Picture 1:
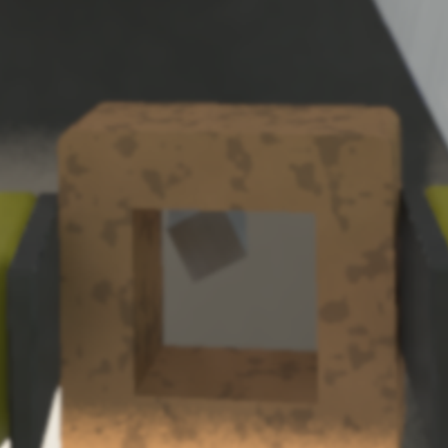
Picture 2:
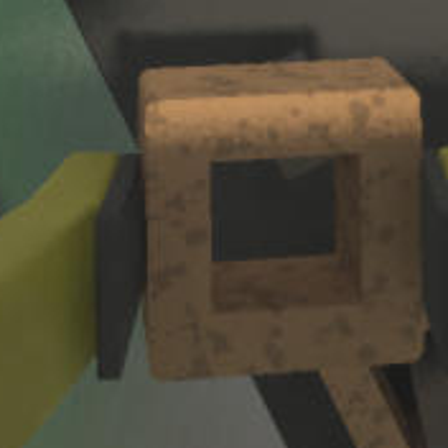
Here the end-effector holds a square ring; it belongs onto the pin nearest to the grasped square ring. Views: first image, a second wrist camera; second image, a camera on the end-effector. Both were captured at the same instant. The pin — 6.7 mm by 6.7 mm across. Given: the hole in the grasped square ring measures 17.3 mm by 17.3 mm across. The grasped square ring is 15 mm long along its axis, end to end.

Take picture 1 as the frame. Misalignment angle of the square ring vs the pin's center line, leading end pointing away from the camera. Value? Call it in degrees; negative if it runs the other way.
+2
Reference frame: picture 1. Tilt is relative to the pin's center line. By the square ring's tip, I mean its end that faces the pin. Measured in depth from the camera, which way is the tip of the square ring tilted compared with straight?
Away from the camera
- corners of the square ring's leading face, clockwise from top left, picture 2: (138, 69), (389, 56), (392, 307), (142, 326)
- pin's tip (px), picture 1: (206, 242)
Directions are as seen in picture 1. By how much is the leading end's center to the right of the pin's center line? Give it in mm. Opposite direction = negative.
+4.1
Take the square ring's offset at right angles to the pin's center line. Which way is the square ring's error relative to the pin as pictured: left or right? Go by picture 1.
Right
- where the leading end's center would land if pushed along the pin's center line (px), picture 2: (267, 161)
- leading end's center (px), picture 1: (246, 261)
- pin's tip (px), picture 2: (298, 147)
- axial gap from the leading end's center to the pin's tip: 12.8 mm
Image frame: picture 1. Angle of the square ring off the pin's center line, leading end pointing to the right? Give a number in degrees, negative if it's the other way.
+9
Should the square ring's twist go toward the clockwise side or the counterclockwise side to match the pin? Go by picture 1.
counterclockwise
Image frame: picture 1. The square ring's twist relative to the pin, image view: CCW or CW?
CW
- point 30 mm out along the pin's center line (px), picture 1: (203, 339)
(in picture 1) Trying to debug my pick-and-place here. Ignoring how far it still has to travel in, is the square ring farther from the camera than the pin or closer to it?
Closer
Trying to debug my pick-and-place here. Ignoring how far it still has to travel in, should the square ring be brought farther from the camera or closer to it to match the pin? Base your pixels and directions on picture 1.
Farther
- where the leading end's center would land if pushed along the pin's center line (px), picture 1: (244, 225)
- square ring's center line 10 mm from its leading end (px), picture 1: (231, 289)
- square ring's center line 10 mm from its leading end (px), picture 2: (279, 217)
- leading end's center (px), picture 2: (267, 189)
